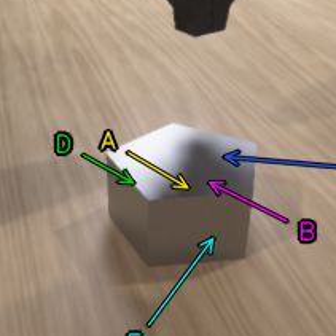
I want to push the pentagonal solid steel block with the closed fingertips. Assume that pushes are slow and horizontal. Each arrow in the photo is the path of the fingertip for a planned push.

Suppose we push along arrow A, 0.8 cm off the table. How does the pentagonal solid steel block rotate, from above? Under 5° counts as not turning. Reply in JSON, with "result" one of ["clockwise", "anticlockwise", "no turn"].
{"result": "clockwise"}
